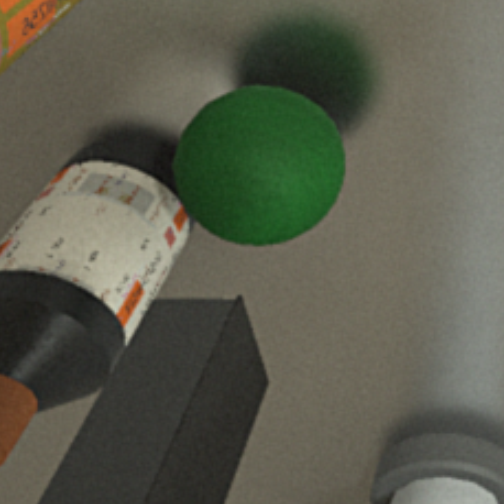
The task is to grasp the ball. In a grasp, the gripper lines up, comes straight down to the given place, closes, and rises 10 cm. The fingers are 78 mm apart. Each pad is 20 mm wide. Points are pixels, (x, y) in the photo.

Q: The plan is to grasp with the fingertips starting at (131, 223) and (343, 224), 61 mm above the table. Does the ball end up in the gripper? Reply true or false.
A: false
